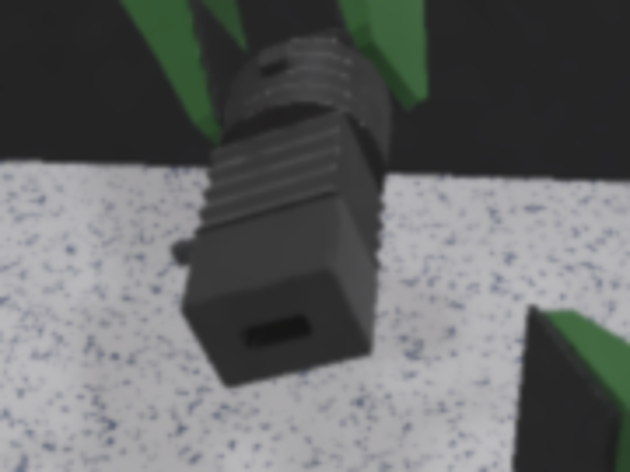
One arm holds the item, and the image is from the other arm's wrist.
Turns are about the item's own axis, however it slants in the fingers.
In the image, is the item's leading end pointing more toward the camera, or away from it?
Toward
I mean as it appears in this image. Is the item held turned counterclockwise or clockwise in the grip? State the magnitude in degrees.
Clockwise, 9°
